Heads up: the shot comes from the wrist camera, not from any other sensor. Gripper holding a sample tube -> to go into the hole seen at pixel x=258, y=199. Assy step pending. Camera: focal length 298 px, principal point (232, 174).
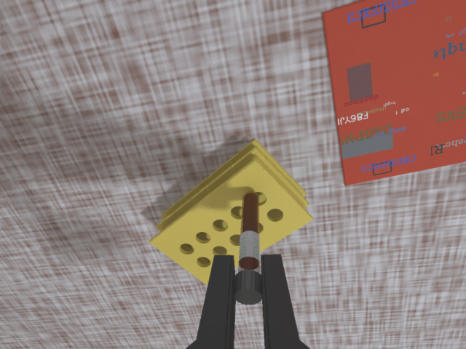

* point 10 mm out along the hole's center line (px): (258, 209)
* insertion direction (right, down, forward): [0.07, -0.50, 0.86]
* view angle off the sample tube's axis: 40°
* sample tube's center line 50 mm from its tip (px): (248, 270)
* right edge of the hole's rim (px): (266, 199)
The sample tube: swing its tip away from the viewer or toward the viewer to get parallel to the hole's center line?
away
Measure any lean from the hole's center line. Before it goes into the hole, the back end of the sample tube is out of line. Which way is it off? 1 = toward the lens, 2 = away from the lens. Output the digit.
2
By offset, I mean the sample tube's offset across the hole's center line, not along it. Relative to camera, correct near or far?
Far
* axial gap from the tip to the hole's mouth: 0.36 cm
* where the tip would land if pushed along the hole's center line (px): (250, 193)
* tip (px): (250, 196)
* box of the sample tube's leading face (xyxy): [243, 191, 258, 202]
